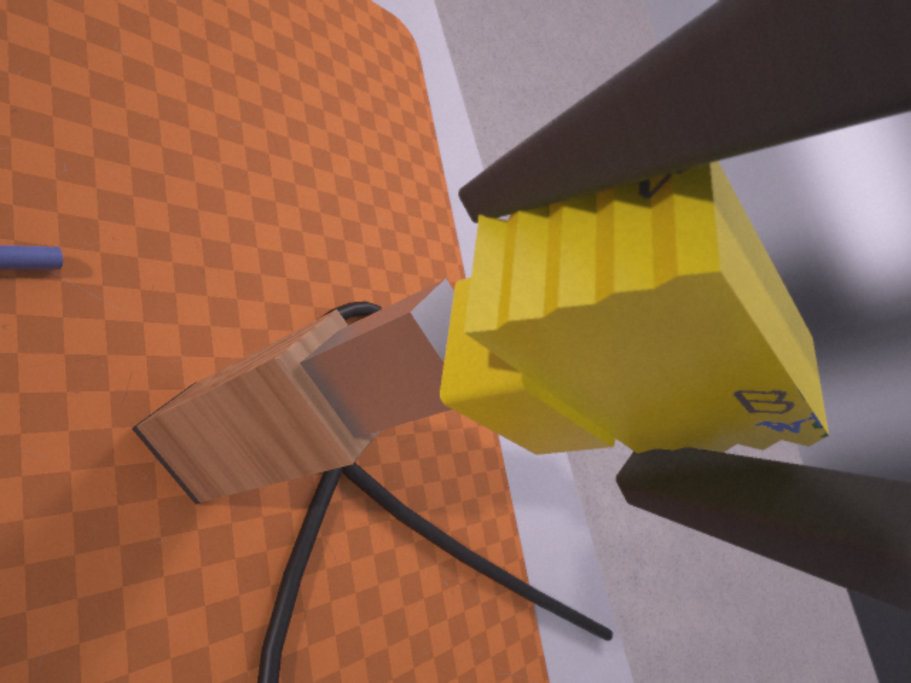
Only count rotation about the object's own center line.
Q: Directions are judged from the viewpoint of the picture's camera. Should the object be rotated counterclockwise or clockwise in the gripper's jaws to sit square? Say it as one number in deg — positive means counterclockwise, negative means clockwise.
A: -29
